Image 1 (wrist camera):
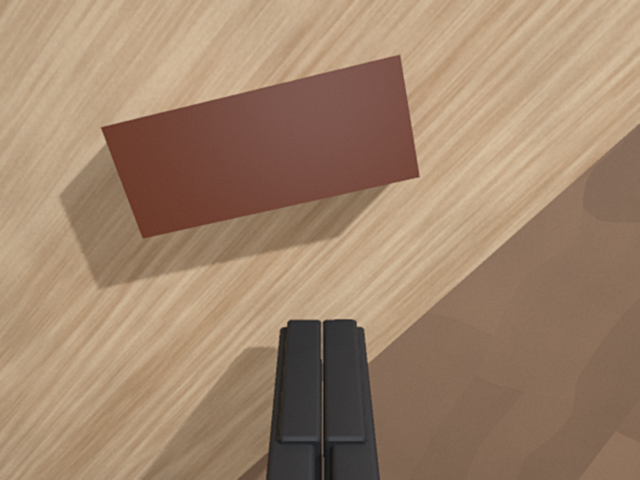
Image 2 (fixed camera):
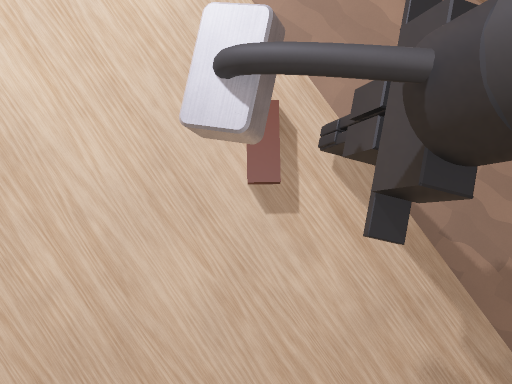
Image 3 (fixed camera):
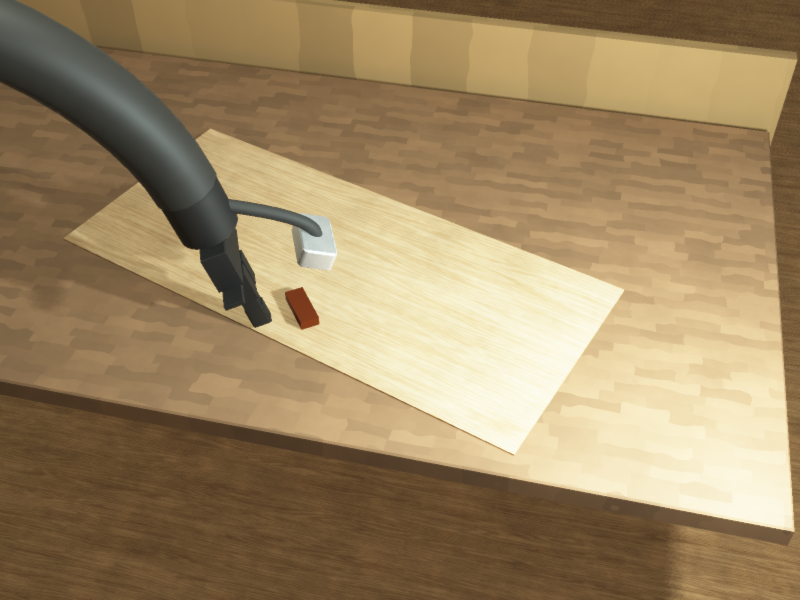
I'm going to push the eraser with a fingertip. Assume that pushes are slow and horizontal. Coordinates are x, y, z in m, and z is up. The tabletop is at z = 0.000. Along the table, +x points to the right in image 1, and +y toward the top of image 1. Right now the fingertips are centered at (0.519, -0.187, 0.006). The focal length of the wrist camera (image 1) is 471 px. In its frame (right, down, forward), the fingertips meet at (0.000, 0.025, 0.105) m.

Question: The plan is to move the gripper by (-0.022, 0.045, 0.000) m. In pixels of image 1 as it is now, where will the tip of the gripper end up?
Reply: (206, 147)

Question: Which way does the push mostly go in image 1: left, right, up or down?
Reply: up

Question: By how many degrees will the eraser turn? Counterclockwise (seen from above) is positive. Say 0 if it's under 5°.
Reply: -29

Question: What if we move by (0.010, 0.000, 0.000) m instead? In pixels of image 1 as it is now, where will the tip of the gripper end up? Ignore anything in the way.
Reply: (364, 352)
